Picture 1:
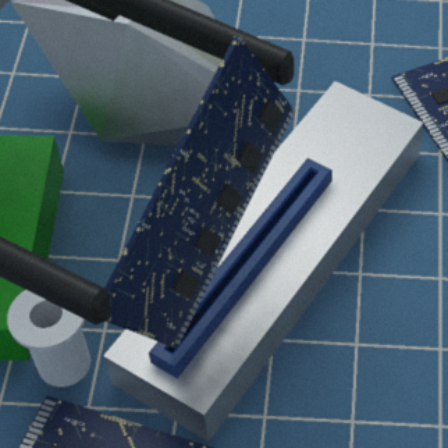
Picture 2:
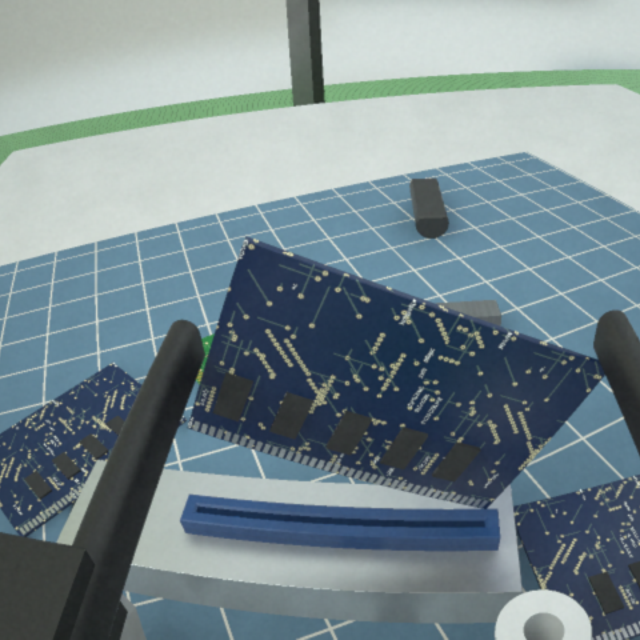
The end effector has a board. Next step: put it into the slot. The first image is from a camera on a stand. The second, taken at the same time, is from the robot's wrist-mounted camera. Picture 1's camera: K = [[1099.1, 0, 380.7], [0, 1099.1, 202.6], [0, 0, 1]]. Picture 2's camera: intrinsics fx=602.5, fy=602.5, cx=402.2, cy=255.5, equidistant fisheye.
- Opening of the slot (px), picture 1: (246, 254)
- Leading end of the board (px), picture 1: (235, 226)
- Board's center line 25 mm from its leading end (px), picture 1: (208, 205)
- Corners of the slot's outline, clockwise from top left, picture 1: (309, 171), (314, 174), (174, 349), (168, 345)
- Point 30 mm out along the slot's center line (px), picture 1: (241, 200)
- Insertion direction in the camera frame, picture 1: [-0.05, 0.59, 0.80]
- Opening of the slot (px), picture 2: (335, 519)
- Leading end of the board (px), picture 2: (344, 473)
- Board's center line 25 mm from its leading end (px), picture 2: (381, 414)
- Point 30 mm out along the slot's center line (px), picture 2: (324, 449)
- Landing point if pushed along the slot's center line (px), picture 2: (350, 520)
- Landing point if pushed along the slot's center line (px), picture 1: (238, 263)
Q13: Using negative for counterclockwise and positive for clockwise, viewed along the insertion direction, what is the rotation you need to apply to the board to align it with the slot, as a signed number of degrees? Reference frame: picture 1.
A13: +3°
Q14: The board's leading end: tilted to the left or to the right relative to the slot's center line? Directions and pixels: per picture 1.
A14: Right
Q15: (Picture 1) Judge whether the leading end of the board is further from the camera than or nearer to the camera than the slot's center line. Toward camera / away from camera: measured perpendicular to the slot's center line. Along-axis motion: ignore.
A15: Nearer
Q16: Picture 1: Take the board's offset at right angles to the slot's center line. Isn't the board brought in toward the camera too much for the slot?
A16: Yes
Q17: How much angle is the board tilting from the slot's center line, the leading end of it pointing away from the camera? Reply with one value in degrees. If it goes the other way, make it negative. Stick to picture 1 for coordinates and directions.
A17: 19
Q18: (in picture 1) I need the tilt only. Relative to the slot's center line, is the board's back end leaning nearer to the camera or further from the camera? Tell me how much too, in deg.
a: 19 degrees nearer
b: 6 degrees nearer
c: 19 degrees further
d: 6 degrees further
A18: a
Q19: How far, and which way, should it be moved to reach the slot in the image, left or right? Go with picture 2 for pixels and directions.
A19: 4.0 mm left
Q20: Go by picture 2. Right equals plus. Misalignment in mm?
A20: 4.0 mm
